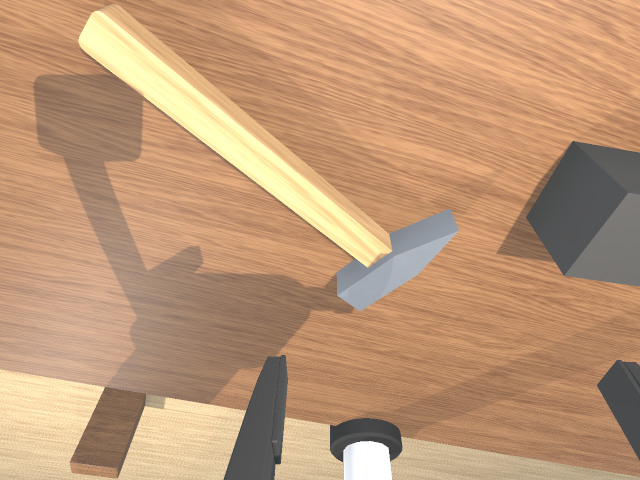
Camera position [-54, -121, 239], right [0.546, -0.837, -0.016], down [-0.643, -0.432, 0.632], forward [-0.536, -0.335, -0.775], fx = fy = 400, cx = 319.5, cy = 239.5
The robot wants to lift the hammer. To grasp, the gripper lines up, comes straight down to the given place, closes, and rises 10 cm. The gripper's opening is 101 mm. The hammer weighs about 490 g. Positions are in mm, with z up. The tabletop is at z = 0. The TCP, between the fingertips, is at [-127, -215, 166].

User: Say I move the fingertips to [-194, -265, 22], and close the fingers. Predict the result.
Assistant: It's held firmly, and lifts cleanly.

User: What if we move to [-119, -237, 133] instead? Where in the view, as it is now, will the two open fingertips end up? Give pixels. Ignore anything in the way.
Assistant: [350, 304] and [611, 307]

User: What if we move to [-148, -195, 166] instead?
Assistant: [201, 378] and [508, 383]

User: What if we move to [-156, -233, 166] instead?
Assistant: [291, 420] and [562, 424]
